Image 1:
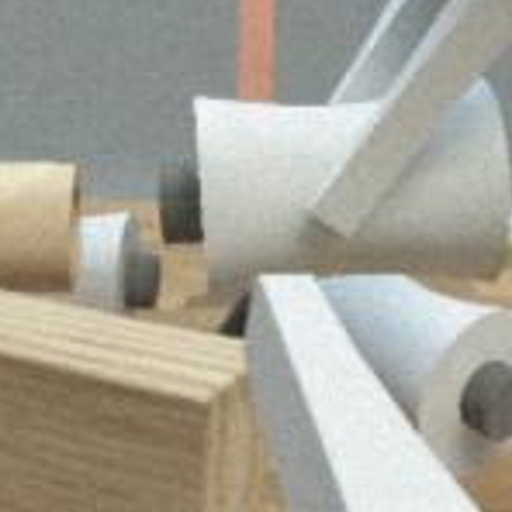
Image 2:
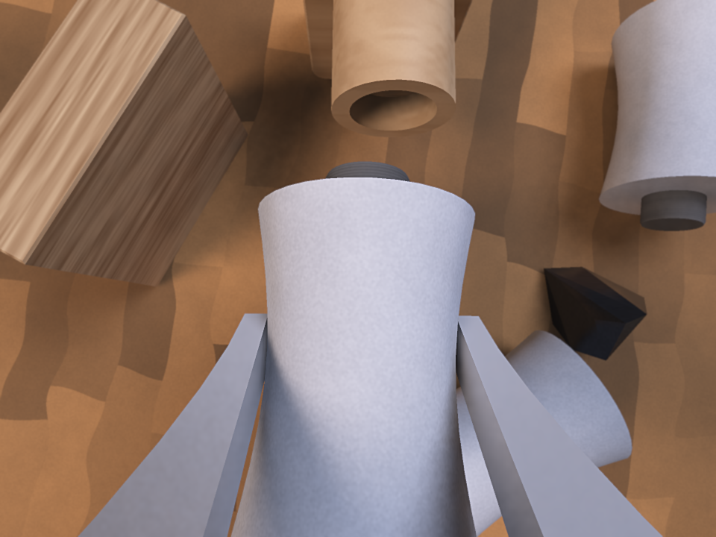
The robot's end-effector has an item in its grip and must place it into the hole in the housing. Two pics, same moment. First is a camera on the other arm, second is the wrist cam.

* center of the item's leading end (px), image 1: [161, 203]
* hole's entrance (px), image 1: [75, 229]
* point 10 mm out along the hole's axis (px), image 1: [116, 230]
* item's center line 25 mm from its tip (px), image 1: [267, 196]
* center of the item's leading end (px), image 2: [367, 179]
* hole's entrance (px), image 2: [392, 112]
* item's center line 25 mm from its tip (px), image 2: [363, 283]
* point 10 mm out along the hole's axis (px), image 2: [392, 149]
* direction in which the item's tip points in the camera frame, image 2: [0.04, -0.98, 0.21]
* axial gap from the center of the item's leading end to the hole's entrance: 0.021 m
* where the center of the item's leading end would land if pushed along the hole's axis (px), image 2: [368, 94]
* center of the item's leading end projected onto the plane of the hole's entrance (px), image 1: [73, 201]
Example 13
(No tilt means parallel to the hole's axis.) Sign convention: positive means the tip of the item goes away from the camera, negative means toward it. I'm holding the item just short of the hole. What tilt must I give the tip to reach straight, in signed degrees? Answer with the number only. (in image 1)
-3.0
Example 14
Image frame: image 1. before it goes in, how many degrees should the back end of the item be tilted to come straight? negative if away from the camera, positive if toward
-3.0°
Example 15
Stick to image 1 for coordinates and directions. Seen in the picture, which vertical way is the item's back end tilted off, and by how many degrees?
Up, 4.8°
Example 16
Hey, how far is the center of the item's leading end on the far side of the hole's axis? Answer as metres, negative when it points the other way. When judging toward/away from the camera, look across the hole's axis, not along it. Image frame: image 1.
-0.009
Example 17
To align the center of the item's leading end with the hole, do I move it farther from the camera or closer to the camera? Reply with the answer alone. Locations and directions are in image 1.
farther
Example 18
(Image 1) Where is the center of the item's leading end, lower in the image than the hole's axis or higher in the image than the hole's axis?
higher
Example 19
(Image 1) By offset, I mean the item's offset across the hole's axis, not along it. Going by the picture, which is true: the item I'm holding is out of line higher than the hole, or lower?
higher
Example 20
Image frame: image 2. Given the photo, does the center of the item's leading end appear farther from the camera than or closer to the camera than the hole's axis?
closer
